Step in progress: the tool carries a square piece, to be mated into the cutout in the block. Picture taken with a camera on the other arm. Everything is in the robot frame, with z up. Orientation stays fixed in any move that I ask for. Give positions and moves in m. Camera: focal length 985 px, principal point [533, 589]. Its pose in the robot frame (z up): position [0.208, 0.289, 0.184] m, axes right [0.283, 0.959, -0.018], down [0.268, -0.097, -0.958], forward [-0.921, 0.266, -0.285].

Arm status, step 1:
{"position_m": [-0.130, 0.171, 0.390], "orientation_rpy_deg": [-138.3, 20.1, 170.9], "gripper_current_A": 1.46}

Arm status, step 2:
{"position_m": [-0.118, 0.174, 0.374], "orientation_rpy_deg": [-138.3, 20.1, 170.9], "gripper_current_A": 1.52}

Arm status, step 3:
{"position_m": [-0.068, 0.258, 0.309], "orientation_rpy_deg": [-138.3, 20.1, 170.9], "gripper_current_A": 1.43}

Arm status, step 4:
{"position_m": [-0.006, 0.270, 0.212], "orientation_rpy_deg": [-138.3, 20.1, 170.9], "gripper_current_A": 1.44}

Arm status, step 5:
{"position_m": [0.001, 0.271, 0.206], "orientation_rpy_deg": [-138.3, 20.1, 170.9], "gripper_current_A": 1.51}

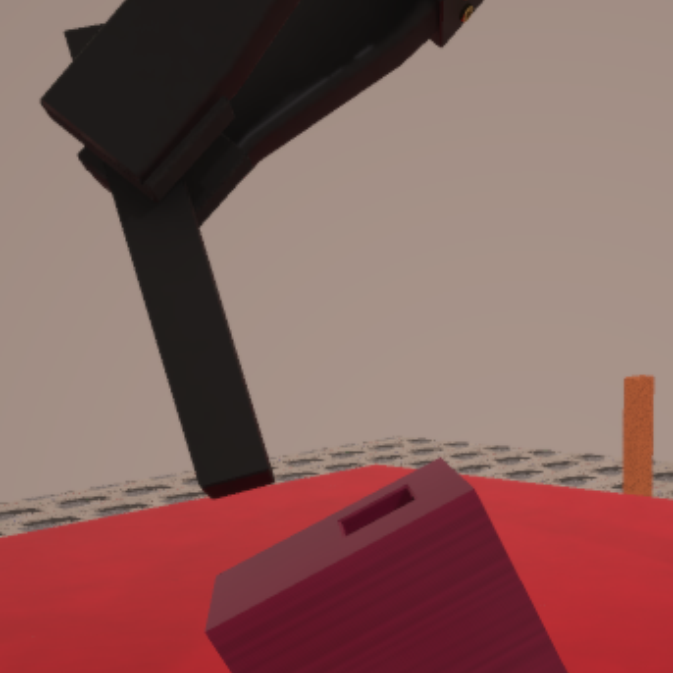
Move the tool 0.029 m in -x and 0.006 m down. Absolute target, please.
[-0.028, 0.271, 0.200]

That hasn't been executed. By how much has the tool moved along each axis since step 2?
[0.119, 0.097, -0.168]
